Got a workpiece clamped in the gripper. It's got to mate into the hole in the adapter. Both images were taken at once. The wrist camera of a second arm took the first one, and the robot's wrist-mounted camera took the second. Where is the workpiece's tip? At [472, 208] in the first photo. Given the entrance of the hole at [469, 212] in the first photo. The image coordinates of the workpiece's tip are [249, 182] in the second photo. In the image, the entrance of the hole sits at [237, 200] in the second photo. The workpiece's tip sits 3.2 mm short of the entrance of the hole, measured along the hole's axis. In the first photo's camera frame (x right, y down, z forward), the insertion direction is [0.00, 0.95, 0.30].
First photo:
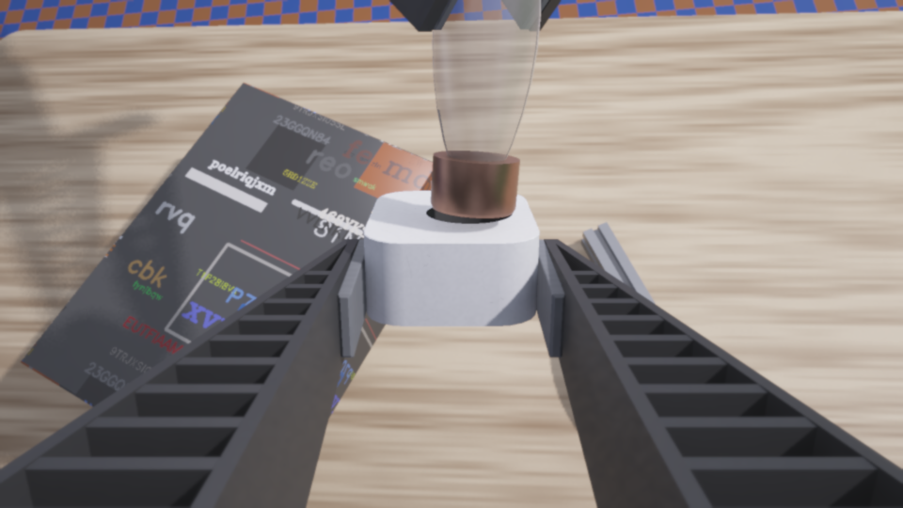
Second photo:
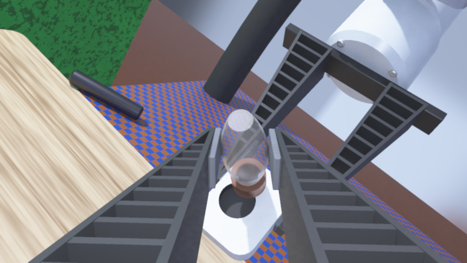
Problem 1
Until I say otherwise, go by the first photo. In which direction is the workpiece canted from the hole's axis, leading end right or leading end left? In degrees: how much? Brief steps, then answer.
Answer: Leading end at [472, 208]
30 mm back along its center line: [484, 45]
If it were straight, that would be at [474, 45]
The difference has a component of 10.6 px right
At about 5.58 px/mm, that's 10.6 / 5.58 = 1.9 mm
Its tail end leans asin(1.9 / 30) = 4° that way, so its leading end points left
So: 4° left
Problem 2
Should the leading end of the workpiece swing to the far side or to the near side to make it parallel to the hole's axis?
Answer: far side
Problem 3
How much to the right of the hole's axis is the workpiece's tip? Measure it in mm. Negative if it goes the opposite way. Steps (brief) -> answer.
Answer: Leading end at [472, 208], hole at [469, 212]
Gap along the axis ≈ 3.2 mm
Pushed straight in, it lands at [472, 224]
Its miss has a component of 3.5 px right
Scale that way ≈ 5.03 px/mm
Offset = 3.5 / 5.03 = 0.7 mm
So: 0.7
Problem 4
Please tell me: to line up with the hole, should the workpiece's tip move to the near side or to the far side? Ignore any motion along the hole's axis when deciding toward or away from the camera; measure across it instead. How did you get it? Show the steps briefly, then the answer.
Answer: The first photo: leading end at [472, 208], hole at [469, 212]
The second photo: leading end at [249, 182], hole at [237, 200]
Let g be the gap along the axis, d the offset away from the first photo's camera, and s the offset to the right in the first photo
s ≈ 0.7 mm
In the first photo it looks 0.7 mm out along the axis: 0.97 g + 0.25 d = 0.7
In the second photo it looks 8.1 mm out along the axis: 0.3 g - 0.7 d + 0.65 s = 8.1
Solving: g = 3.2 mm, d = -9.6 mm
So: far side
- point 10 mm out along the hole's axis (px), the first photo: [469, 164]
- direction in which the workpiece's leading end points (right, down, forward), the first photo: [-0.06, 0.96, 0.27]
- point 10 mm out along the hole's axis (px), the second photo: [236, 193]
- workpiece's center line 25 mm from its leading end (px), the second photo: [246, 160]
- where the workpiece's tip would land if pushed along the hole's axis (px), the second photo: [249, 184]
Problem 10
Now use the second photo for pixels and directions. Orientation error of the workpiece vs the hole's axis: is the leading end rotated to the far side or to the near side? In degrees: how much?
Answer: 1° to the near side
